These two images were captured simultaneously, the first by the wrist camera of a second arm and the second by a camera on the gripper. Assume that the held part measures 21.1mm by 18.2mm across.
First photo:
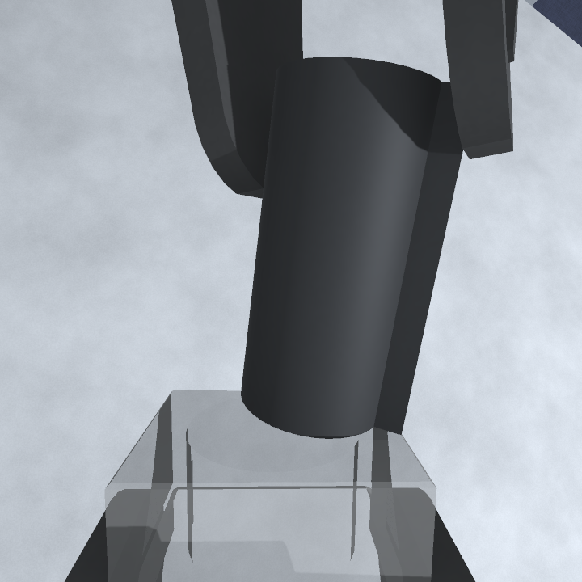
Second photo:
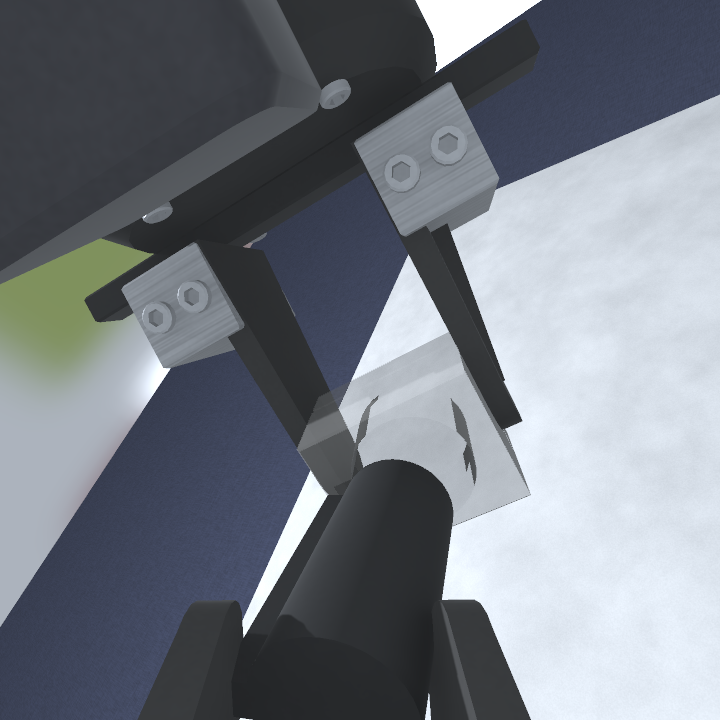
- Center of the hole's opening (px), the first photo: [273, 425]
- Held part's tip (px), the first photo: [310, 398]
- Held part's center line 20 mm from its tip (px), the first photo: [333, 246]
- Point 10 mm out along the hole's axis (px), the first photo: [274, 345]
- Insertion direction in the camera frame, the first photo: [-0.01, 0.99, 0.12]
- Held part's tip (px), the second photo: [398, 509]
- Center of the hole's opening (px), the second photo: [413, 473]
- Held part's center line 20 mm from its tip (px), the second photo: [371, 590]
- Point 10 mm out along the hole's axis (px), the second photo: [413, 509]
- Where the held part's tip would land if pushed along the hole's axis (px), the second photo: [398, 501]
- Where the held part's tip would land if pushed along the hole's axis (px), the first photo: [310, 413]
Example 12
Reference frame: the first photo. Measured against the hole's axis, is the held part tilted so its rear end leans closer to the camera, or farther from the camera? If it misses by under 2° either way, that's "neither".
Closer
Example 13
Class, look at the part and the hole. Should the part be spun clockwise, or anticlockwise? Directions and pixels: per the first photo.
anticlockwise
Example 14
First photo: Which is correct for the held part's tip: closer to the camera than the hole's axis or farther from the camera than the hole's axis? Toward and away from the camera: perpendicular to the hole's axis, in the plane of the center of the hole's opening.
Farther
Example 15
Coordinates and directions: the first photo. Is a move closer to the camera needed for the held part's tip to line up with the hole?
Yes
